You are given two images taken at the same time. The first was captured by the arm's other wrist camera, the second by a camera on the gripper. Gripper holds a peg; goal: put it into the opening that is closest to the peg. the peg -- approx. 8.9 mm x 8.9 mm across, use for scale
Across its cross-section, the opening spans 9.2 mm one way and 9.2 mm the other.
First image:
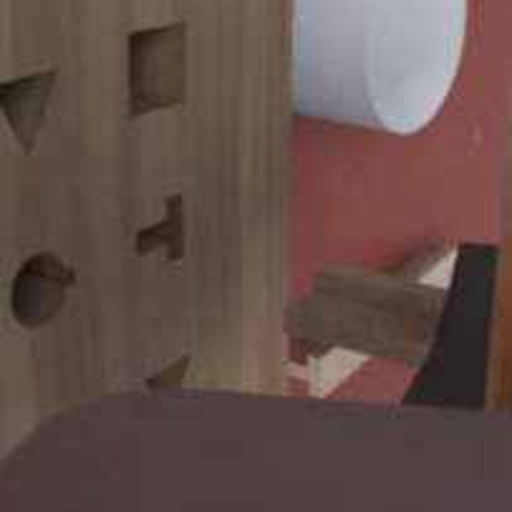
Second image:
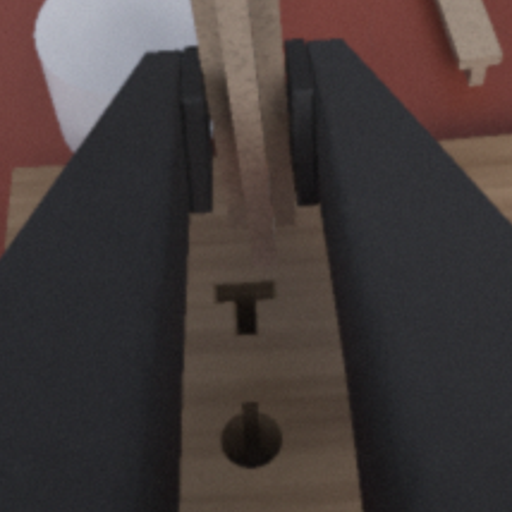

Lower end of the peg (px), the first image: (305, 307)
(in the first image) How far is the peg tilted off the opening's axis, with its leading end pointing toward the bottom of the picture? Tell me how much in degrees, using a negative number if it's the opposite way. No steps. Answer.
2
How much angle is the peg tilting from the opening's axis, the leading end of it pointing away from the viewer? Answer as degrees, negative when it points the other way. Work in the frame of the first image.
1
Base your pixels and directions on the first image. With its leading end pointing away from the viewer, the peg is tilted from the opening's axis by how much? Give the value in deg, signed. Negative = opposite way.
1
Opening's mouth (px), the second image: (245, 307)
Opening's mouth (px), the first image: (162, 235)
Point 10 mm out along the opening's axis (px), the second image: (243, 277)
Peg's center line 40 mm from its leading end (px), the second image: (239, 43)
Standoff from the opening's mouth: 23.8 mm
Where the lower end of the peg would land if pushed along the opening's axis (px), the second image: (267, 315)
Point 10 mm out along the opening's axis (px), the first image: (221, 252)
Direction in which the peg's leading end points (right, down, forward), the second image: [0.14, 0.66, 0.74]
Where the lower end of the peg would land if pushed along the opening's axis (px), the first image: (155, 262)
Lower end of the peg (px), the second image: (264, 238)
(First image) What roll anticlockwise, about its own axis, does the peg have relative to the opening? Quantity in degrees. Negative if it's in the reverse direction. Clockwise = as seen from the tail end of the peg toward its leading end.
0
